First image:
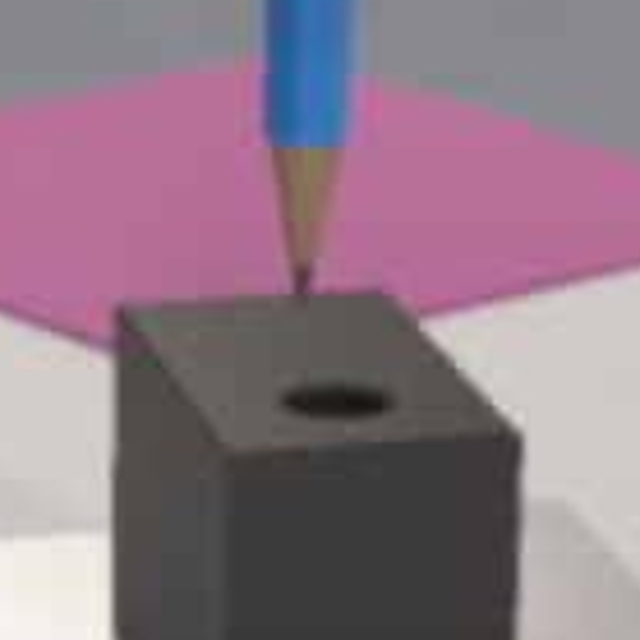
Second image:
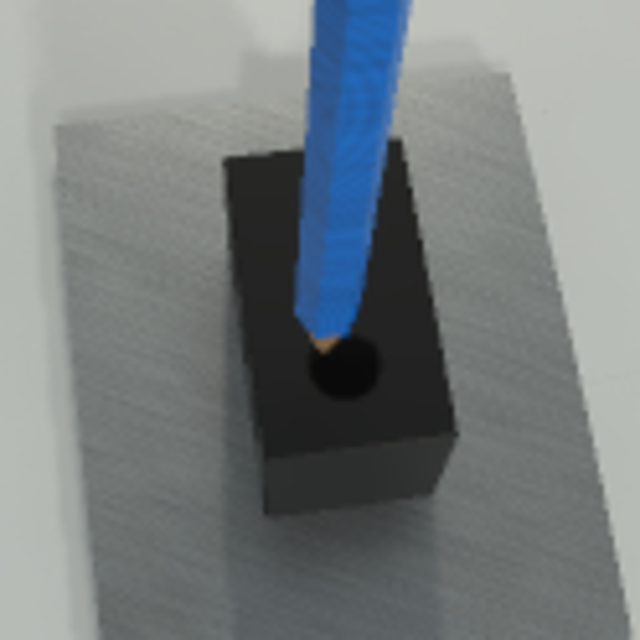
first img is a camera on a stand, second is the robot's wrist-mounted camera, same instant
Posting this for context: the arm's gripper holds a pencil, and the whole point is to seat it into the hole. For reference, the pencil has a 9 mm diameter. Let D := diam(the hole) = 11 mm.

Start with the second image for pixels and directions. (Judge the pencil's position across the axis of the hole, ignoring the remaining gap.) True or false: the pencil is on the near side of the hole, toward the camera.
True

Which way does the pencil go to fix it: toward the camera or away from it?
Away from the camera, 3 mm.

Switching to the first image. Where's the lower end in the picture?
(301,303)

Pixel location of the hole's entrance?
(336,401)

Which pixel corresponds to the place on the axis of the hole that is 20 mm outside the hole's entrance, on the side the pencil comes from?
(341,213)

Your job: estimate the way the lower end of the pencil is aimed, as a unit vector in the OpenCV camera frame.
[-0.06, 0.96, 0.26]

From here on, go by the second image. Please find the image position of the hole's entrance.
(345,364)

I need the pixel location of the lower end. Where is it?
(322,352)

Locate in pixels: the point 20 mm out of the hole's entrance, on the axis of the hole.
(352,318)

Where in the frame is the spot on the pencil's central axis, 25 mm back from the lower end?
(329,290)

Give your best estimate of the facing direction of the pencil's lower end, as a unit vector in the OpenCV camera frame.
[-0.01, 0.38, 0.93]

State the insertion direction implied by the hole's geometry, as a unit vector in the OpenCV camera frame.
[-0.01, 0.39, 0.92]

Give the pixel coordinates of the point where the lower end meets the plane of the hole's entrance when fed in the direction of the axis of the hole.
(319,376)

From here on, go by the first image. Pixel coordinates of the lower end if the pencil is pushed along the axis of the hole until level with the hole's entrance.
(299,408)
